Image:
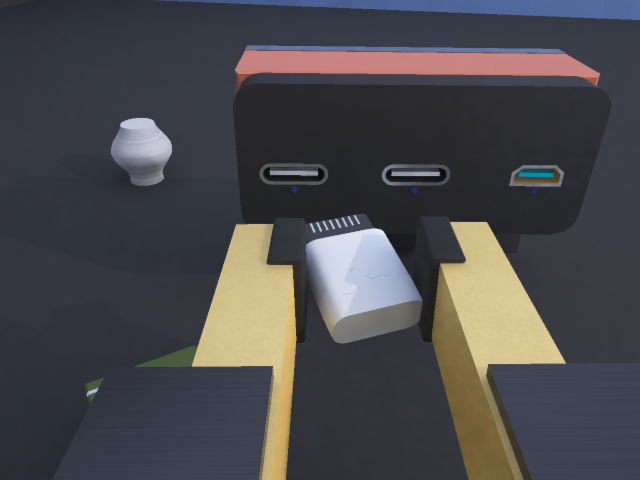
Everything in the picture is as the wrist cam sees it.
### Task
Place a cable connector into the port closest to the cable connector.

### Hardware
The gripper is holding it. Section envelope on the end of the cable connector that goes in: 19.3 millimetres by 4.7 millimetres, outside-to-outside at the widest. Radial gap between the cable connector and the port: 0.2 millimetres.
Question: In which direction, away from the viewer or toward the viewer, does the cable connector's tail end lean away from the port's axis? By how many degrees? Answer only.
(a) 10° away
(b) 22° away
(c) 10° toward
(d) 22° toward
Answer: a
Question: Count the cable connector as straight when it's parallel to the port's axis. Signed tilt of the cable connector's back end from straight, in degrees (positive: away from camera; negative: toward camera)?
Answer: +10°
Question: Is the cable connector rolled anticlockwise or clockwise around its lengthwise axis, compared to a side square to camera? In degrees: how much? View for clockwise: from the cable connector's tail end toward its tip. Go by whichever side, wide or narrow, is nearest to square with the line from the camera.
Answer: 21° clockwise
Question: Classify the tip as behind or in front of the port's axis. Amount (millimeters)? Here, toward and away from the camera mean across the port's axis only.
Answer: 3.6 mm in front
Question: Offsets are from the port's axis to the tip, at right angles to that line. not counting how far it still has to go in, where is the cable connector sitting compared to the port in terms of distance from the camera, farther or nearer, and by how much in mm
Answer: nearer, 3.6 mm
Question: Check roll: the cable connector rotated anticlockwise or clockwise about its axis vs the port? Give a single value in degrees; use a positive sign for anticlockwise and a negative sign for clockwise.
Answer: 1
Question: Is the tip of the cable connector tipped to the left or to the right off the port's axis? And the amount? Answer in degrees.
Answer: 17° left
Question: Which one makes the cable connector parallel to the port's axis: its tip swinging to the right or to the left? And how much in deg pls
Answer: 17° right
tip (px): (332, 225)
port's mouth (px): (293, 174)
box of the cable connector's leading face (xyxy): [295, 211, 367, 239]
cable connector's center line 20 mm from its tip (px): (359, 280)
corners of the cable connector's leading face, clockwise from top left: (295, 225), (367, 211), (366, 225), (296, 239)
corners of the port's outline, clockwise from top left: (263, 166), (324, 167), (324, 181), (263, 181)
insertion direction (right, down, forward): [-0.01, -0.53, 0.85]
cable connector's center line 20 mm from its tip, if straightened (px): (333, 271)
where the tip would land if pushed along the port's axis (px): (329, 165)
